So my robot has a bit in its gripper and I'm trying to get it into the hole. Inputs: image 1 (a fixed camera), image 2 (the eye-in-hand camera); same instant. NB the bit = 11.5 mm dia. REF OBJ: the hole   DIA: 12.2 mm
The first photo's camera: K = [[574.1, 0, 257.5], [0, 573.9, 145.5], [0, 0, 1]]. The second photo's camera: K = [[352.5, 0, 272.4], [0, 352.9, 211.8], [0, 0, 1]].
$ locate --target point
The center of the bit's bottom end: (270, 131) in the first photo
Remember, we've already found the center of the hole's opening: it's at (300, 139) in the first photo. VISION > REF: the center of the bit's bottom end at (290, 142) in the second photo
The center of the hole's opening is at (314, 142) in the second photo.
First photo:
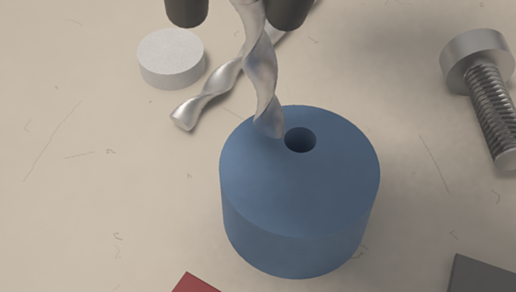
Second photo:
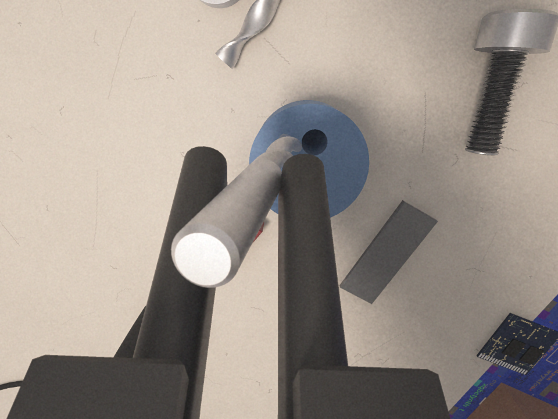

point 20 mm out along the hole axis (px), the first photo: (304, 104)
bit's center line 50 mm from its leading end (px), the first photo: (253, 27)
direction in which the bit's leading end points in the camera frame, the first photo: [0.12, 0.58, 0.80]
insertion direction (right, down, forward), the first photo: [-0.01, 0.60, 0.80]
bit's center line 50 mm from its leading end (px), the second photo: (271, 168)
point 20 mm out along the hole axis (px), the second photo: (317, 150)
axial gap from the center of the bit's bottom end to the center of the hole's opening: 0.61 cm
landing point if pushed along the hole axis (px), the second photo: (290, 140)
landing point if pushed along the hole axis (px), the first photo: (270, 141)

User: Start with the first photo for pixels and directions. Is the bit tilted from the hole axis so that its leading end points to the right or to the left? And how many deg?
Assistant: right, 7°

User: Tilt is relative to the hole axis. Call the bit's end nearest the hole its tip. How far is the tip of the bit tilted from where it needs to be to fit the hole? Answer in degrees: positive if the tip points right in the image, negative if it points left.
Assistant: +7°

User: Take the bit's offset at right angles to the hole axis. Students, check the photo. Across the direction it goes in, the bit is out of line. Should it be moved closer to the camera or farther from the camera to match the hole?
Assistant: Farther

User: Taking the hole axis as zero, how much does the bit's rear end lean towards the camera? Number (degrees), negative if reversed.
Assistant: 1

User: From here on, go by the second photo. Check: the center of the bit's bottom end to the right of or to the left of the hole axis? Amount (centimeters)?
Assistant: left, 1.12 cm

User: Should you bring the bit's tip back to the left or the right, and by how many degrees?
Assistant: The left, 7°

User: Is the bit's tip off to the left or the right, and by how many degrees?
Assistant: The right, 7°
